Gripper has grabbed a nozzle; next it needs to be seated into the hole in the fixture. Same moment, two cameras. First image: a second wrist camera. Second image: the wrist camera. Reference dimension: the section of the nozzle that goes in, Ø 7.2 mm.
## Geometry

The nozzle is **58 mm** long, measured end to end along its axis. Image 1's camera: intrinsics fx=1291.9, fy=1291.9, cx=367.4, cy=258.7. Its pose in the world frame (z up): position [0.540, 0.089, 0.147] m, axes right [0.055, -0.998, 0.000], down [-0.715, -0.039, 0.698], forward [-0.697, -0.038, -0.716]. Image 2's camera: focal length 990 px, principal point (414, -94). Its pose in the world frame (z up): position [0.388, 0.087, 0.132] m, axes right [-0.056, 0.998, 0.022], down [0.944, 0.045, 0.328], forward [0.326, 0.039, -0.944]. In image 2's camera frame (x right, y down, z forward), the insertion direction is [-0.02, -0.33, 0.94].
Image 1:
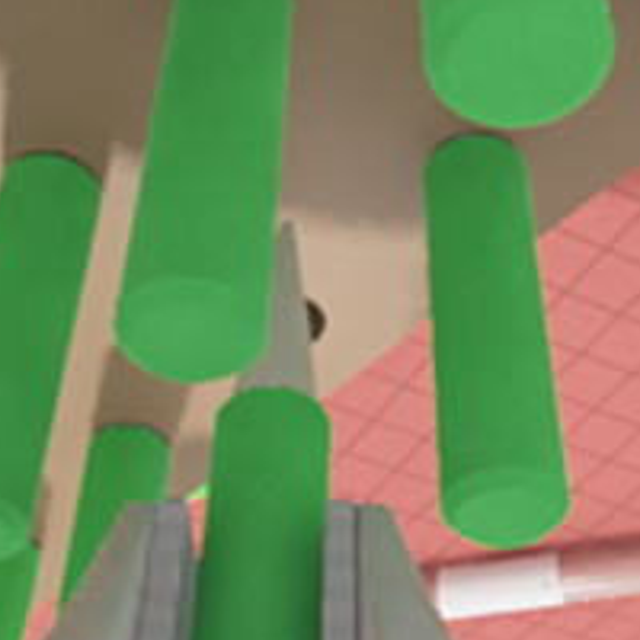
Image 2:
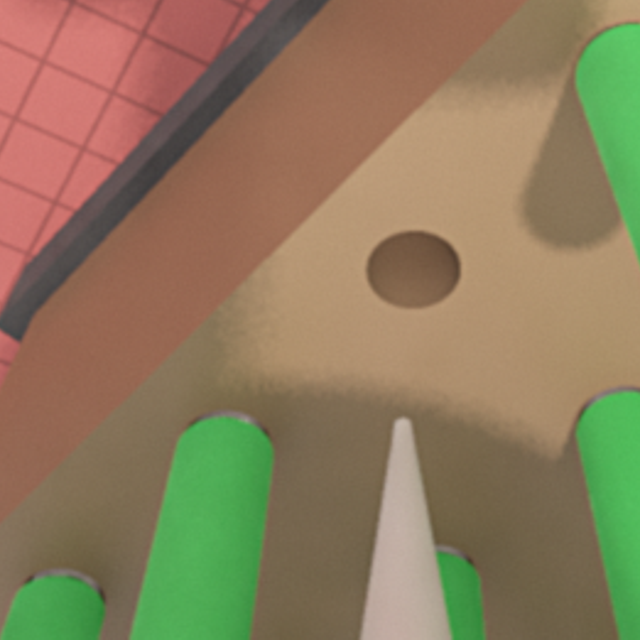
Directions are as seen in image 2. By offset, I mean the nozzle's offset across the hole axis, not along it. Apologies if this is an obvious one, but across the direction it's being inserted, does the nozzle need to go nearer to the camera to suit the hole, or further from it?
nearer

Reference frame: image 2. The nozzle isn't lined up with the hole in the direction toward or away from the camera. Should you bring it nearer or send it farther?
Nearer

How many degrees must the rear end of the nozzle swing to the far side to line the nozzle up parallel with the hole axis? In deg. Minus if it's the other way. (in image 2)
0.0

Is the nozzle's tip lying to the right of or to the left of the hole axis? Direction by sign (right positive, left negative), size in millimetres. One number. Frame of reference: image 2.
-1

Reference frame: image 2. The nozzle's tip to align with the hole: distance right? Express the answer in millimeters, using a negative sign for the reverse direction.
1
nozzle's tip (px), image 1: (286, 225)
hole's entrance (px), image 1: (283, 321)
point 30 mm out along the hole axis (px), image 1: (266, 590)
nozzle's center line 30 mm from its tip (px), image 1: (267, 507)
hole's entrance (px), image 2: (413, 270)
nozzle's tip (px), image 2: (402, 424)
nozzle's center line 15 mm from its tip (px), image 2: (405, 586)
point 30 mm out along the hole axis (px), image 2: (424, 611)
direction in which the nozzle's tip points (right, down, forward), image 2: [-0.02, -0.33, 0.94]
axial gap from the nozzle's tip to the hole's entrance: 2 mm
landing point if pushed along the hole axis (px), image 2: (402, 403)
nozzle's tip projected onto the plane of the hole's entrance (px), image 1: (287, 208)
